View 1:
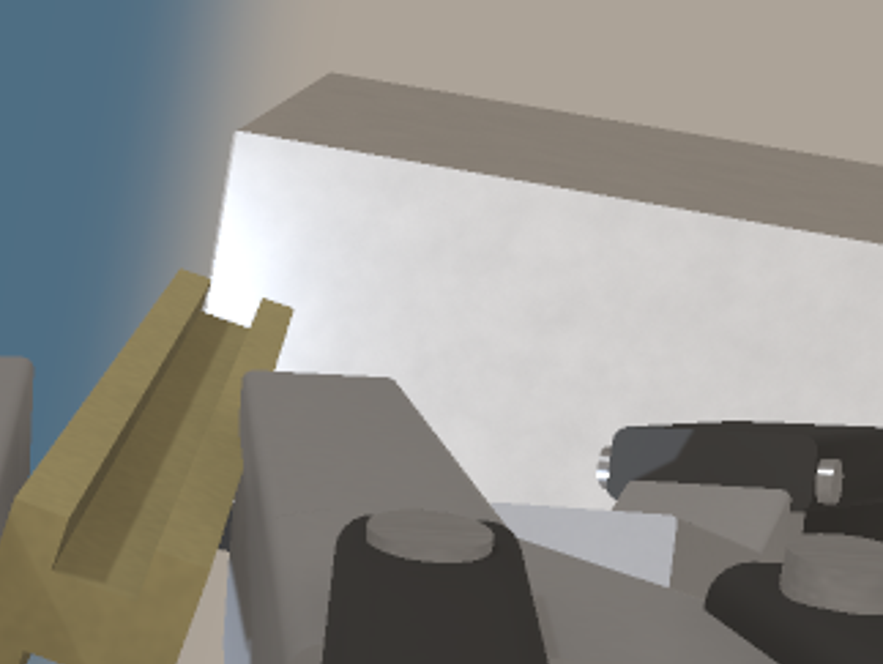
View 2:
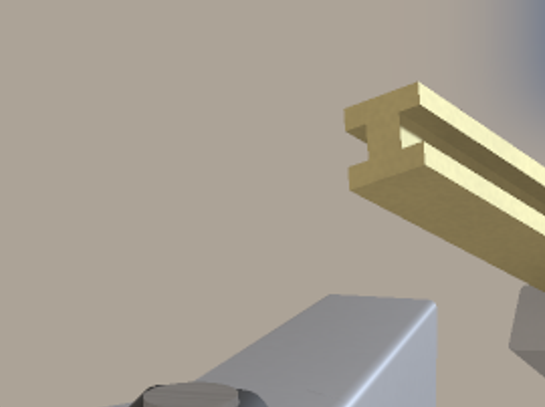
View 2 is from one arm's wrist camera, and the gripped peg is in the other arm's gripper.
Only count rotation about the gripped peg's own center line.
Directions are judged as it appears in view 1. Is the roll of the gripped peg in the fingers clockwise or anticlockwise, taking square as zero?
Clockwise
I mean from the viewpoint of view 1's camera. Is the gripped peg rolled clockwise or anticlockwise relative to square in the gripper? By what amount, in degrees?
15° clockwise
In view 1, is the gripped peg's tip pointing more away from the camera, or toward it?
Away
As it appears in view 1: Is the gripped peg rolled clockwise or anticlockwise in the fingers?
Clockwise
